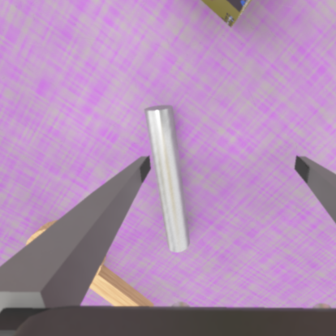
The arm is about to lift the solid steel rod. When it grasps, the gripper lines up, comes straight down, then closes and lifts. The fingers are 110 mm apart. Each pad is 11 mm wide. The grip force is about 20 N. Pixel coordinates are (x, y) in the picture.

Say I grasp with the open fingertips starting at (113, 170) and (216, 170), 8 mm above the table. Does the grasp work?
Yes.
